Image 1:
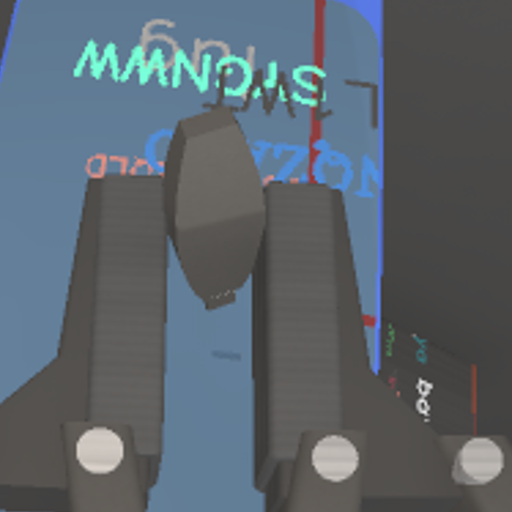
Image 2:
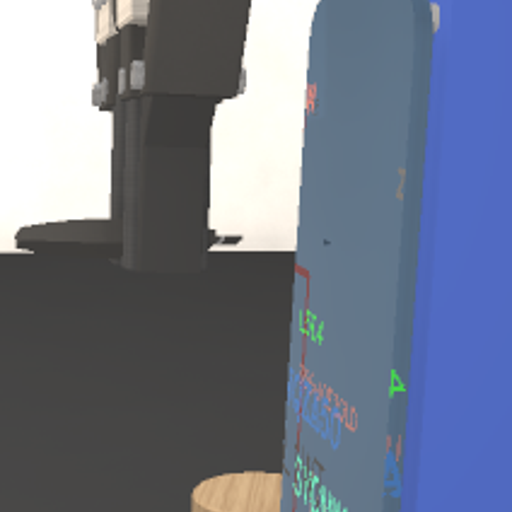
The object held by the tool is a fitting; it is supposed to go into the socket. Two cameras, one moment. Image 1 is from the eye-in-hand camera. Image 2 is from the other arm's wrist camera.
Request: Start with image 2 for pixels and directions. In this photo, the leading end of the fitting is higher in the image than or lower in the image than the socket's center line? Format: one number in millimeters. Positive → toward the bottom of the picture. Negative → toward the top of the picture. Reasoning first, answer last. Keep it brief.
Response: Tip at [239, 240], socket at [326, 243]
Gap along the axis ≈ 17.9 mm
Pushed straight in, it lands at [331, 243]
Its miss has a component of 0.6 px toward the top of the picture
Scale that way ≈ 5.25 px/mm
Offset = 0.6 / 5.25 = 0.1 mm
Answer: -0.1
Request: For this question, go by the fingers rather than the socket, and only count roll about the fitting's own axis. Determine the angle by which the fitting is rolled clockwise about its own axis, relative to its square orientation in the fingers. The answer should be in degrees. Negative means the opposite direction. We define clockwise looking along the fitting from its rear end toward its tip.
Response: -20
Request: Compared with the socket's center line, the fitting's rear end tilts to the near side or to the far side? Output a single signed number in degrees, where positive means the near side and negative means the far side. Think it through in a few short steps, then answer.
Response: If it were straight, the fitting would be seen about 77° from end-on
It's seen about 70° from end-on
Its rear end leans 77 - 70 = 7° to the near side, so its tip points to the far side
Answer: 7
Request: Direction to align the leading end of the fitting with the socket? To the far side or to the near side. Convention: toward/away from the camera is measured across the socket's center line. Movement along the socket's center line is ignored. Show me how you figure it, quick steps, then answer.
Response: Image 2: tip at [239, 240], socket at [326, 243]
Image 1: tip at [220, 304], socket at [226, 355]
Let g be the gap along the axis, d the offset away from image 2's camera, and s the offset downward in image 2
s ≈ -0.1 mm
In image 2 it looks 16.4 mm out along the axis: 0.96 g + 0.29 d = 16.4
In image 1 it looks -2.5 mm across the axis (right is positive): 0.96 d - 0.29 s = -2.5
Solving: g = 17.9 mm, d = -2.6 mm
Answer: far side
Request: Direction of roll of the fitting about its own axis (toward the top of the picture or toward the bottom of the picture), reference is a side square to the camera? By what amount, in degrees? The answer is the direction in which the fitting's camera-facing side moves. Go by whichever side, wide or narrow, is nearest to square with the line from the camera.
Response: Can't tell exactly from this view: somewhere between 40 degrees up and 15 degrees down. I'd look again from closer, or from another side.
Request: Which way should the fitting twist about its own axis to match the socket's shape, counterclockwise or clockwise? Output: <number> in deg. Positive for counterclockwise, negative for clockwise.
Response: -25
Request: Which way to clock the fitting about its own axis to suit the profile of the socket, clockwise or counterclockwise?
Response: clockwise
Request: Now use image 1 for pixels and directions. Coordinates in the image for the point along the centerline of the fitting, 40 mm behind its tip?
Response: [208, 127]
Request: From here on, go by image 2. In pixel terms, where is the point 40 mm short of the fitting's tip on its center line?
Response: [23, 237]
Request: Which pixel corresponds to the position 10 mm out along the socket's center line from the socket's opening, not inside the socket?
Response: [276, 242]
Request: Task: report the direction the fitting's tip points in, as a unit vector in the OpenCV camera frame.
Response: [0.92, 0.03, 0.39]
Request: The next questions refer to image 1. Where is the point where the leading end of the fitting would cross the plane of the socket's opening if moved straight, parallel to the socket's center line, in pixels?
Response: [207, 356]
